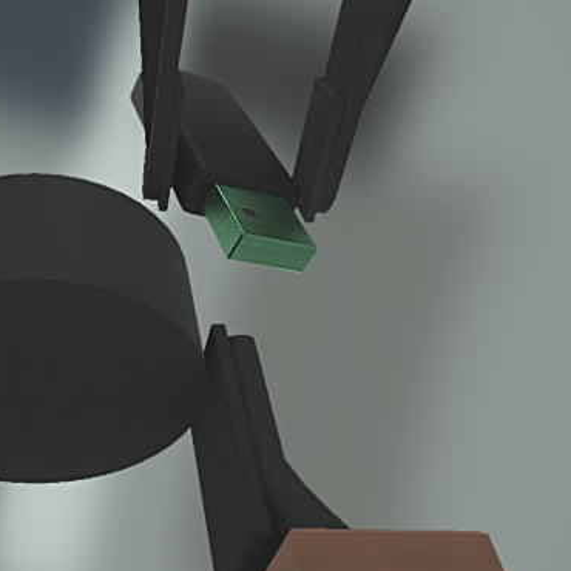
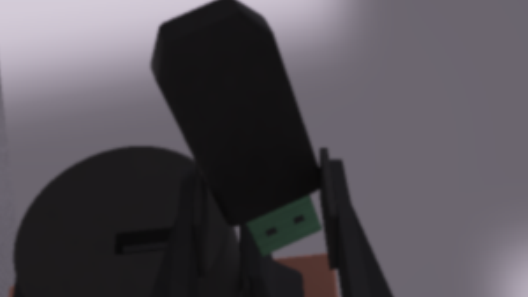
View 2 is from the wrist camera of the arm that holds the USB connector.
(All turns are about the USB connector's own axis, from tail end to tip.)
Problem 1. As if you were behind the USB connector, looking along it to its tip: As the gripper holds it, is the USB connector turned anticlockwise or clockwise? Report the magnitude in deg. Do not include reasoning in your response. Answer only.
anticlockwise, 17°
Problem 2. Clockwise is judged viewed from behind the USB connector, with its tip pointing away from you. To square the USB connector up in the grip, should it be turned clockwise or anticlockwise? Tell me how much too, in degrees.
clockwise, 17°
